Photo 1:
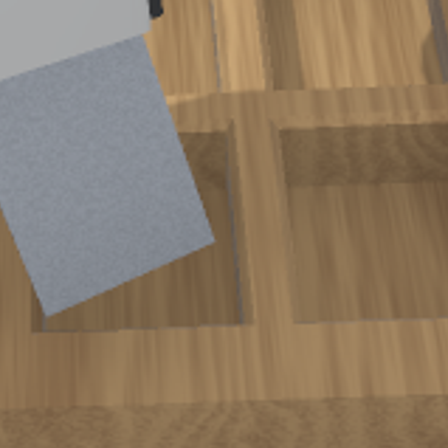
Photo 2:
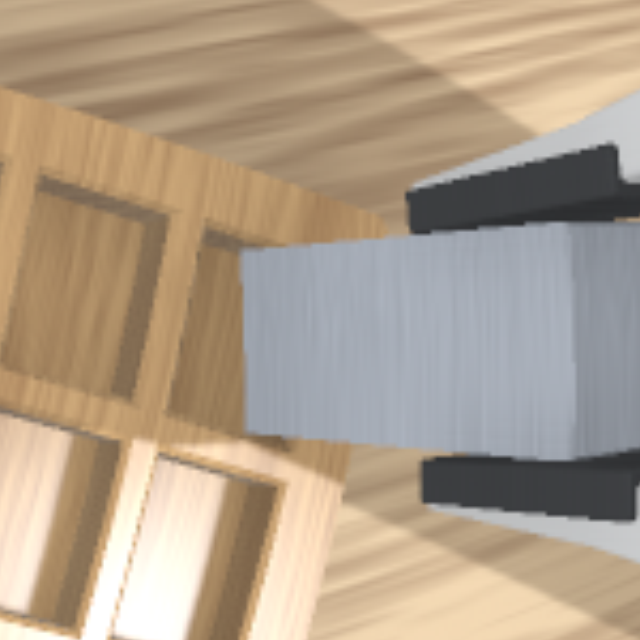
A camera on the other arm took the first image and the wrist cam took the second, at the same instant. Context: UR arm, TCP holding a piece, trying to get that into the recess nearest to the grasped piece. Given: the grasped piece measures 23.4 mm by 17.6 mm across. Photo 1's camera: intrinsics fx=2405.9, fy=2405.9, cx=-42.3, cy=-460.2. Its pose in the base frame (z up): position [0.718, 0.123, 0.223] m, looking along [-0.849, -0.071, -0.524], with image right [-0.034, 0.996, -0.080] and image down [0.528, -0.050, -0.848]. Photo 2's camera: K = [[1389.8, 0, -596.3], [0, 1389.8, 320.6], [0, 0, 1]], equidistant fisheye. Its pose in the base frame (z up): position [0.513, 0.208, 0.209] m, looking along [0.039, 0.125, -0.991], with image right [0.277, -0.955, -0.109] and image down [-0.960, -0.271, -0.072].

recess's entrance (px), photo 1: (137, 220)
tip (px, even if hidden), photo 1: (93, 200)
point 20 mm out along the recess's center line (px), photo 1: (128, 75)
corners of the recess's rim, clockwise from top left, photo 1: (39, 132), (225, 124), (244, 317), (41, 325)
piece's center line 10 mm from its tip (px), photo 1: (67, 130)
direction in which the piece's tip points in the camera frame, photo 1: [0.29, 0.82, 0.50]
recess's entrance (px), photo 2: (251, 336)
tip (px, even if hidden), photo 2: (289, 339)
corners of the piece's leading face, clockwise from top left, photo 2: (241, 254), (329, 252), (334, 420), (245, 429)
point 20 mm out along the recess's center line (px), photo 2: (325, 326)
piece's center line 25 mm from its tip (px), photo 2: (420, 339)
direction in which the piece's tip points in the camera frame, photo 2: [-0.10, 0.01, 1.00]
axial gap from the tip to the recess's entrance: 3.6 mm
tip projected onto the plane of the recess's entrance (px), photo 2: (277, 340)
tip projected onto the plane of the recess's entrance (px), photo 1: (95, 226)
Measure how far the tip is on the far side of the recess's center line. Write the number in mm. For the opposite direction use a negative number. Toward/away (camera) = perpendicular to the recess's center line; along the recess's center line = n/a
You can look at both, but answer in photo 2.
4.1
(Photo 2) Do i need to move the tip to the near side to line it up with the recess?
yes
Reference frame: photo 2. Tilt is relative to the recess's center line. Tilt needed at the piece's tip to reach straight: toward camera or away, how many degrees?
Away, 11°
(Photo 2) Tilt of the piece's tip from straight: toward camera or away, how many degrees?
Toward, 11°
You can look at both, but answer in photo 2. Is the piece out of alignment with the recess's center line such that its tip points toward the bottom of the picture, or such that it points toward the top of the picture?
up
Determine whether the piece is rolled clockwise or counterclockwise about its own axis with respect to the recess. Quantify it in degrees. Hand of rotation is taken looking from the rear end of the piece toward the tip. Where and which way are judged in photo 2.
18° counterclockwise
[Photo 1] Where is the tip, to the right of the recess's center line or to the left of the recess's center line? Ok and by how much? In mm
4.2 mm left
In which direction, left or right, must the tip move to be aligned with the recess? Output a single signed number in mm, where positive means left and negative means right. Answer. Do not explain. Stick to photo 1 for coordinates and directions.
-4.2
